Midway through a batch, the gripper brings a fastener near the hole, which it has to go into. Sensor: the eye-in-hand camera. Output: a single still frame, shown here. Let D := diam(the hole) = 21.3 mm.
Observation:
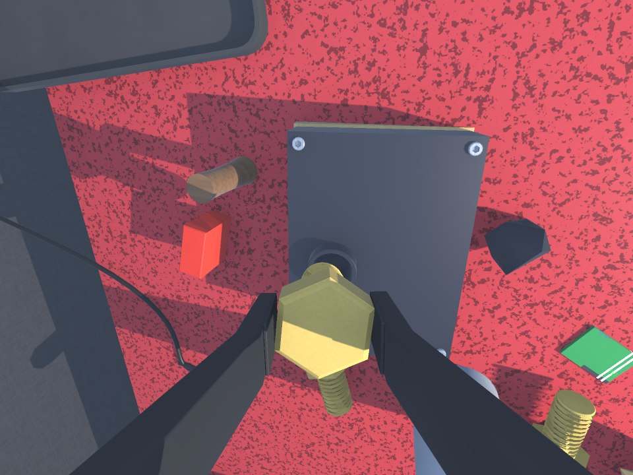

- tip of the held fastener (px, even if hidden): (322, 282)
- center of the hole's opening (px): (331, 272)
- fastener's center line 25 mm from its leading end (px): (323, 302)
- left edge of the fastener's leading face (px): (302, 279)
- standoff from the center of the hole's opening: 17 mm
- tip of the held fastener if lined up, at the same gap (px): (328, 289)
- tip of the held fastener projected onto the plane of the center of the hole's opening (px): (325, 265)

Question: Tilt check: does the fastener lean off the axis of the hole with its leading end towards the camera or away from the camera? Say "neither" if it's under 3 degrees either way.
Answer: away

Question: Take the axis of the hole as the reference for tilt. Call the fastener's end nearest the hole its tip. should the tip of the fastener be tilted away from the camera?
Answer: no

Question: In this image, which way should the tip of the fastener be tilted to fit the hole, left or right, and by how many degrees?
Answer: Right, 4 degrees

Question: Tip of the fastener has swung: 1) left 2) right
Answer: 1

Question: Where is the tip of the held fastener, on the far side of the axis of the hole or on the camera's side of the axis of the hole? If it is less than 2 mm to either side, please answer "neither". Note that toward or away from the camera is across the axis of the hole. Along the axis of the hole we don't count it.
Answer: camera's side

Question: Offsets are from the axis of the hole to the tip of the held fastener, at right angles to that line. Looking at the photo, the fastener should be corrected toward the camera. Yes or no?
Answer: No

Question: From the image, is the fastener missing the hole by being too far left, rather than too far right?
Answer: Yes

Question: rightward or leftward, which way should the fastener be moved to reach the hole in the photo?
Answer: rightward
